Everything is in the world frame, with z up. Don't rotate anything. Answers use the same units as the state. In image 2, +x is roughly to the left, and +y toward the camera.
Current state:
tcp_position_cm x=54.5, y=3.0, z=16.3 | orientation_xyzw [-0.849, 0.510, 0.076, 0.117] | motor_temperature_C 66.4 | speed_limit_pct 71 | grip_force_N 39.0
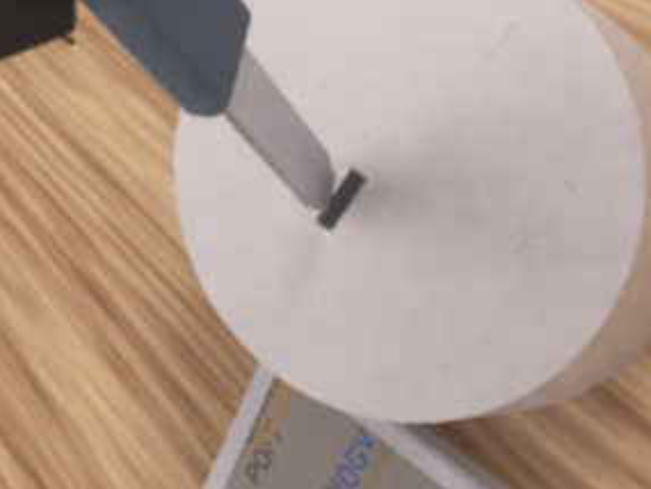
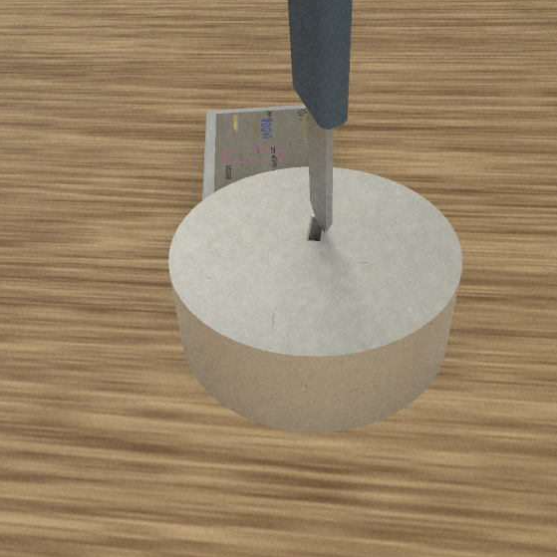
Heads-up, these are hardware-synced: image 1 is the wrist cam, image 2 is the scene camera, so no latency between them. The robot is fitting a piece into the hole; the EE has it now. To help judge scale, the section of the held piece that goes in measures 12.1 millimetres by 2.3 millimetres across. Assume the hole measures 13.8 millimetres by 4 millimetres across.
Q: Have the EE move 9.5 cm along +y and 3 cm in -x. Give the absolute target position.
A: x=51.5, y=12.5, z=16.3
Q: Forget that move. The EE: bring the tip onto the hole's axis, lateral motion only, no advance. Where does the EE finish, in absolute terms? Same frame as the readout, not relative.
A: x=54.7, y=3.0, z=16.3
